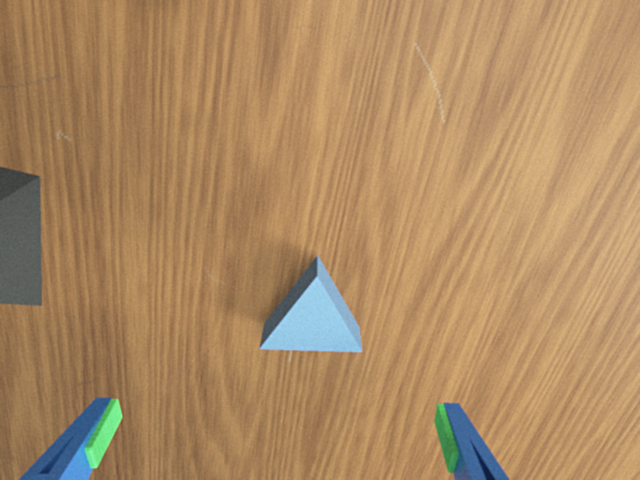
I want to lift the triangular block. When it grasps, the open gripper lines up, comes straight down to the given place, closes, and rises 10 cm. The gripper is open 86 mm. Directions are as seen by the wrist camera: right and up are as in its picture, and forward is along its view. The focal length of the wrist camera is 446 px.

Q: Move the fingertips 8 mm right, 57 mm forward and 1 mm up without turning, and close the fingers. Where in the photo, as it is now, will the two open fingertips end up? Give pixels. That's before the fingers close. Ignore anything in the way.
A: (204, 352) and (418, 355)

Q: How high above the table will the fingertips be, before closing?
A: 10 mm

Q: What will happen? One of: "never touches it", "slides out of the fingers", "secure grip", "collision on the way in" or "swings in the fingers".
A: never touches it

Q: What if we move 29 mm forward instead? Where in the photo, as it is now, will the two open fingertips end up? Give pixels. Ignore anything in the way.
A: (158, 374) and (413, 378)

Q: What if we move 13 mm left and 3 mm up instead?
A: (73, 397) and (388, 401)
